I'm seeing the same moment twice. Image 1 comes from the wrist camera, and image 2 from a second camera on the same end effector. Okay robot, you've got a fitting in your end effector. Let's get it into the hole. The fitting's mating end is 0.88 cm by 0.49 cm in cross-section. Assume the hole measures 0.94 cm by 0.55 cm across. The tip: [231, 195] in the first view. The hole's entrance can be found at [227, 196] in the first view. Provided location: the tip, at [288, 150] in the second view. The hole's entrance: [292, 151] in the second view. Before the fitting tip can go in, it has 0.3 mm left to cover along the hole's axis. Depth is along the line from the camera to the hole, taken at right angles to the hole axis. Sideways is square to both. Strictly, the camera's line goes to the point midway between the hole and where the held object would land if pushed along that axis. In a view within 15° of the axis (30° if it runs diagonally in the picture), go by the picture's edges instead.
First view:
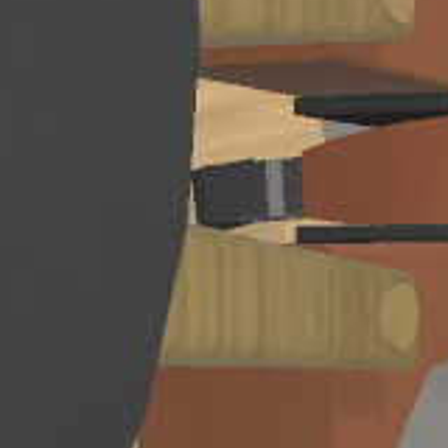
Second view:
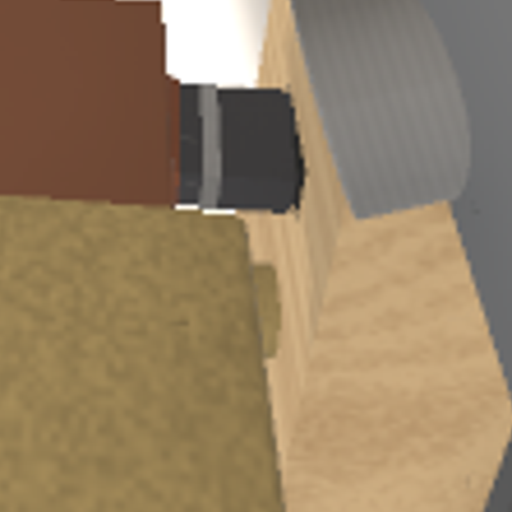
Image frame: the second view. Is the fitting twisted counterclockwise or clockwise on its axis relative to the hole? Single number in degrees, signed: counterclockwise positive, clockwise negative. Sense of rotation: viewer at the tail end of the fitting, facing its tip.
-10
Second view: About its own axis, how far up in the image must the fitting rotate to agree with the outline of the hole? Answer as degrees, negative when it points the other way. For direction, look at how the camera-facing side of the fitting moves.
10
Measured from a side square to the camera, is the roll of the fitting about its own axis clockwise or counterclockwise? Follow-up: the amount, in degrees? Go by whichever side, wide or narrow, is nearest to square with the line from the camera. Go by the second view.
33 deg counterclockwise
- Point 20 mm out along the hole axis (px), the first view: [427, 187]
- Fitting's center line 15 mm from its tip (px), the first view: [380, 182]
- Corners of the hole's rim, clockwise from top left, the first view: [191, 173], [253, 161], [260, 218], [200, 234]
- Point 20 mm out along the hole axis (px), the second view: [69, 134]
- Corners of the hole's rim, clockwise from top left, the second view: [289, 88], [305, 172], [295, 219], [281, 132]
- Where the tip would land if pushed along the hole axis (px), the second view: [292, 150]
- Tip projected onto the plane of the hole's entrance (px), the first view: [228, 195]
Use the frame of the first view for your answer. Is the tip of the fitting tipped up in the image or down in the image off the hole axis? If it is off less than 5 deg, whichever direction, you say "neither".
neither
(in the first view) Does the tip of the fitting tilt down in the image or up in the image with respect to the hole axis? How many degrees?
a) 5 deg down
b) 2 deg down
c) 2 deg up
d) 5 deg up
b
